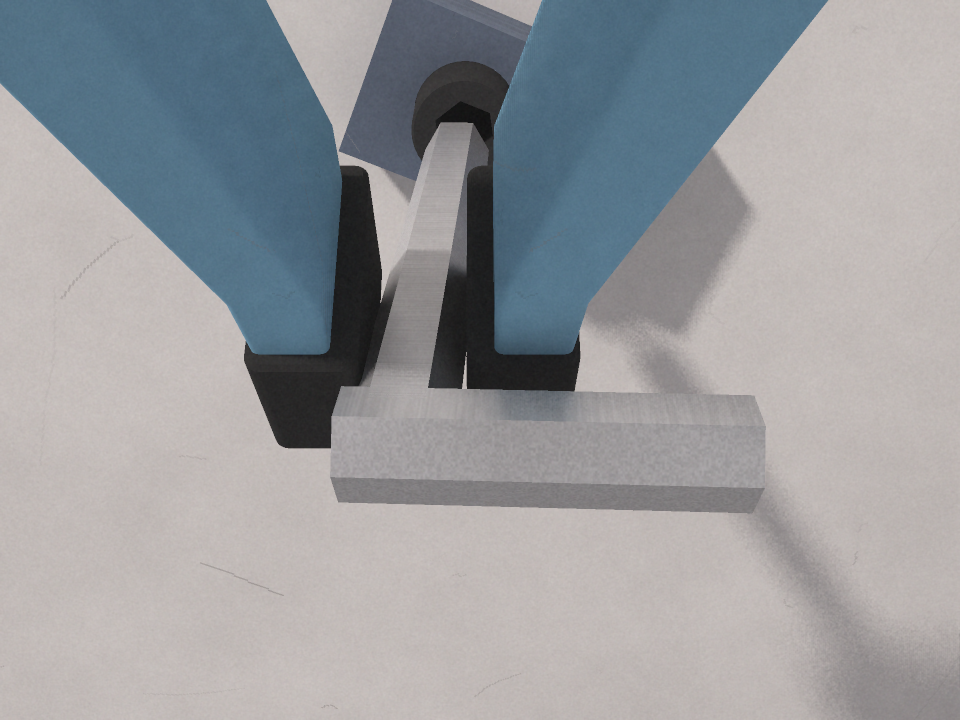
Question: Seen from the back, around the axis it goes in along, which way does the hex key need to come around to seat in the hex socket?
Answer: Clockwise

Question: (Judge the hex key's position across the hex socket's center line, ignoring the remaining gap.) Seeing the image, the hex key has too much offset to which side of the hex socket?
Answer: The left

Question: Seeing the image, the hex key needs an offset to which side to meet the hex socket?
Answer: The right

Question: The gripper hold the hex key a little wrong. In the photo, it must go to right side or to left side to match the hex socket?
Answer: Right side

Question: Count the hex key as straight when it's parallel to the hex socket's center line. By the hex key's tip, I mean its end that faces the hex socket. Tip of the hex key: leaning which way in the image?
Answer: Right

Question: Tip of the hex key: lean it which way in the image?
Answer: Left
